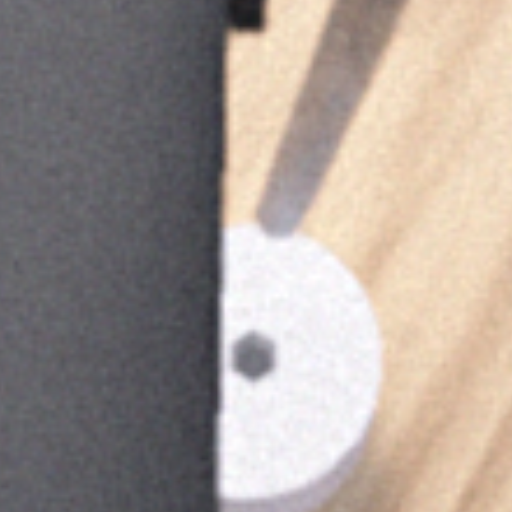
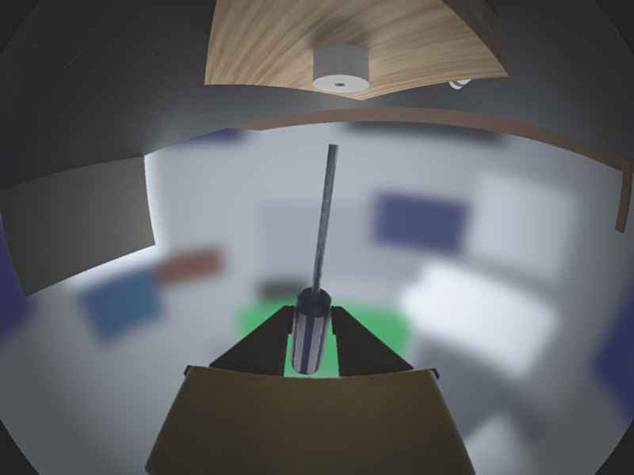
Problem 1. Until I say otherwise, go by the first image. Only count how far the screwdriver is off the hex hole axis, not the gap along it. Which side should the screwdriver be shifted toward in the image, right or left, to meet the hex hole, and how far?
Left, 2.3 mm

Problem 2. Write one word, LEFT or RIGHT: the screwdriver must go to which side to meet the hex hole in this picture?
LEFT

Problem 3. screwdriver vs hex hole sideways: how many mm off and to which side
2.3 mm, right

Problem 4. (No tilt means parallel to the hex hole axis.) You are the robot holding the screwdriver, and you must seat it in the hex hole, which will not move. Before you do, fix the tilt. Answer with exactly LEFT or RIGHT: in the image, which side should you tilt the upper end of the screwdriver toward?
LEFT

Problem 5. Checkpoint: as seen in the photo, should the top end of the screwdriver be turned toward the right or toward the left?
left

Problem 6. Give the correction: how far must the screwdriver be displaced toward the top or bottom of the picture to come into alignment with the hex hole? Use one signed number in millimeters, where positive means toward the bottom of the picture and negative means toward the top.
+4.6 mm

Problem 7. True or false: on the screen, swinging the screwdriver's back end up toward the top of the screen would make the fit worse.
False

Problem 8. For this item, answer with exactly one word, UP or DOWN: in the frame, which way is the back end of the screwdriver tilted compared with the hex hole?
DOWN
